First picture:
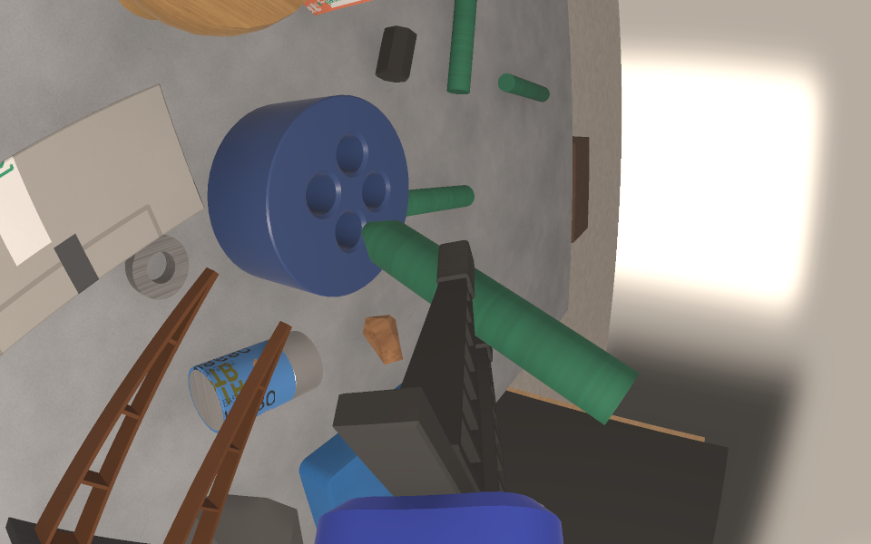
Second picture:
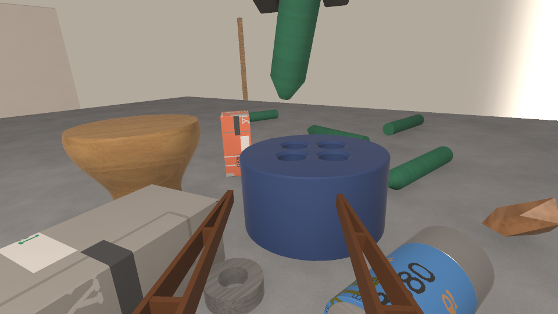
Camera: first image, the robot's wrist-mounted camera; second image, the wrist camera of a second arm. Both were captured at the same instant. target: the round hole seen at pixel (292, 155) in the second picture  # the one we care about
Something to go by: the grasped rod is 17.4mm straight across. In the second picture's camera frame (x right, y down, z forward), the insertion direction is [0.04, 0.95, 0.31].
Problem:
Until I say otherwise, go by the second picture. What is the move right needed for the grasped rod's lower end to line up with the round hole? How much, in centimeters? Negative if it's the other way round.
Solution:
0.31
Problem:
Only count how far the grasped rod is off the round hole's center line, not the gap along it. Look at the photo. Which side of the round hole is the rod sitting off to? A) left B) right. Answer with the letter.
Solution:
A
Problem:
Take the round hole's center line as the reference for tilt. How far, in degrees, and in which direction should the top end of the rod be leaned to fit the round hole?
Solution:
10.3° to the left
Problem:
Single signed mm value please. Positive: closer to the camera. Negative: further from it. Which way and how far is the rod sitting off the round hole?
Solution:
15.4
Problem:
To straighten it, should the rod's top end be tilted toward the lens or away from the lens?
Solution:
Away from the lens, 17.5 degrees.
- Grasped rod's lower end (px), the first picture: [367, 229]
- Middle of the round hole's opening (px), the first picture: [323, 194]
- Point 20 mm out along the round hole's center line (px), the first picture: [358, 197]
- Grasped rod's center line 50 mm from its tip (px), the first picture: [476, 302]
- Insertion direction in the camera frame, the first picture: [-0.83, -0.16, 0.53]
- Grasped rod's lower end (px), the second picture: [284, 97]
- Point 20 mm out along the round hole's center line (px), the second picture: [291, 122]
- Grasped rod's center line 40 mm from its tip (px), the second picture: [298, 11]
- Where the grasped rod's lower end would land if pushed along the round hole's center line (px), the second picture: [286, 164]
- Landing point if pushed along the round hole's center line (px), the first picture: [302, 220]
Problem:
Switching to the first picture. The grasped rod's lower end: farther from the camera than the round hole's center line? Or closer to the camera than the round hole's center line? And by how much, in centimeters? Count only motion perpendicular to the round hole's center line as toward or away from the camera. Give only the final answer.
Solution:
Closer, 1.06 cm
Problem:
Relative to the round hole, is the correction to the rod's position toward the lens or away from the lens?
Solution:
Away from the lens
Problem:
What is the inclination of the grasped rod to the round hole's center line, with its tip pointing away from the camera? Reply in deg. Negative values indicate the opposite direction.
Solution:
-0.1
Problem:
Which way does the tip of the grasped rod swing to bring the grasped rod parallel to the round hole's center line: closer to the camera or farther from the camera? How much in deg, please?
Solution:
Farther, 0.1 degrees
